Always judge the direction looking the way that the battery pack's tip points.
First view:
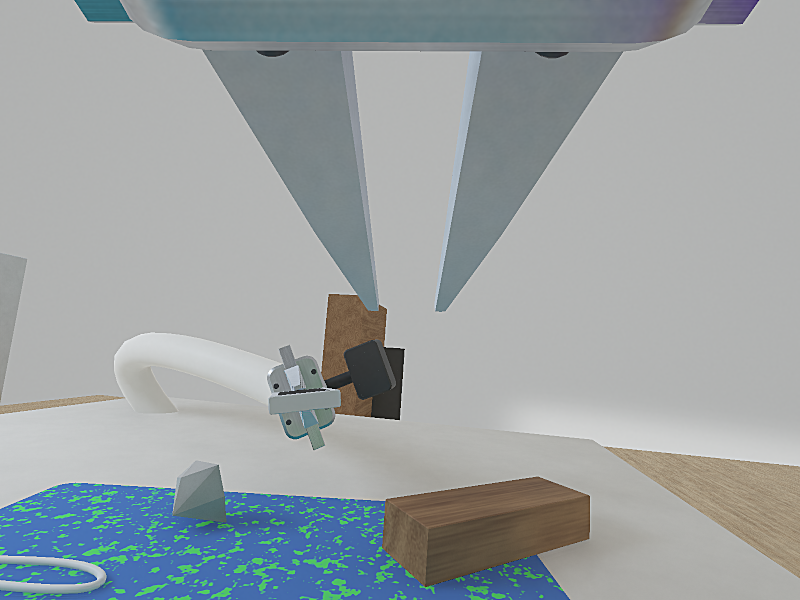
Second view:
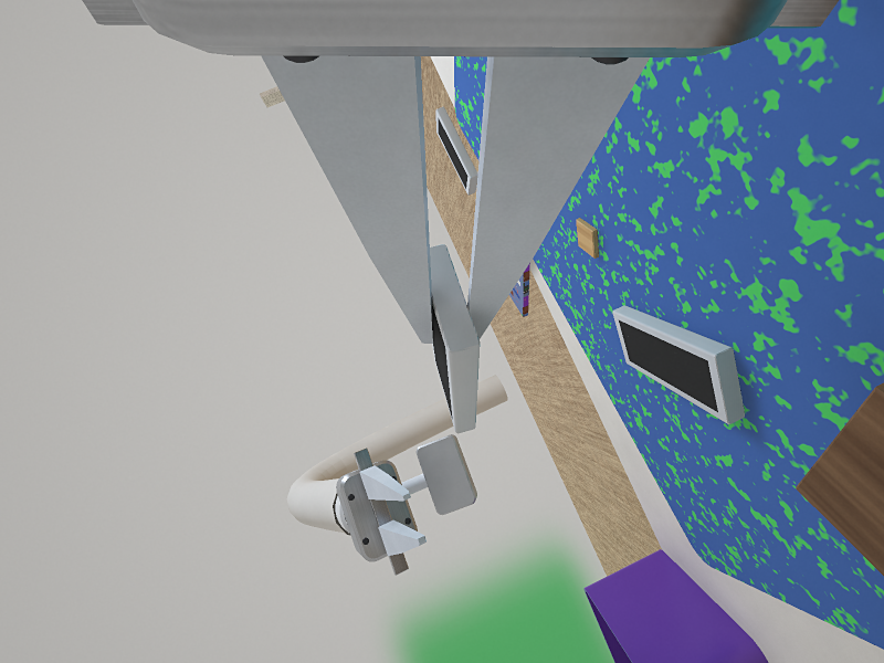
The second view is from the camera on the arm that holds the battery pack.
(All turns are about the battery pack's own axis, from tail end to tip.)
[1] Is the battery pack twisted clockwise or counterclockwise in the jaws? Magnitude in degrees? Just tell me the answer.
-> 16° counterclockwise
